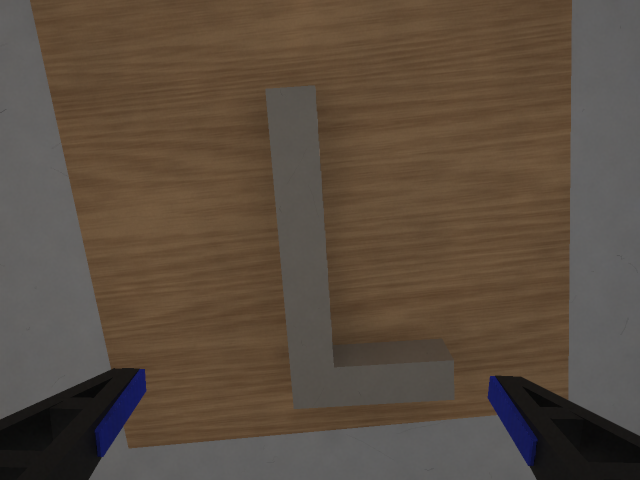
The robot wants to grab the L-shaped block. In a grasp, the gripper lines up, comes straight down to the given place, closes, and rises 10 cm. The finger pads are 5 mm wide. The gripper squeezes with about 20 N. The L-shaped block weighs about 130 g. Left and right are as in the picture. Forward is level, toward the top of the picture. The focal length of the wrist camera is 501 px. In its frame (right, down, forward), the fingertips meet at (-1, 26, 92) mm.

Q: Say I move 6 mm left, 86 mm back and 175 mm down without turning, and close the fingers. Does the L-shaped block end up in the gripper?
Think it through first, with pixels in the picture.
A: Open fingertips: (253, 363) and (365, 366)
Their height above the table: 8 mm
Way in: a finger hits the L-shaped block at (370, 379).
Answer: No.
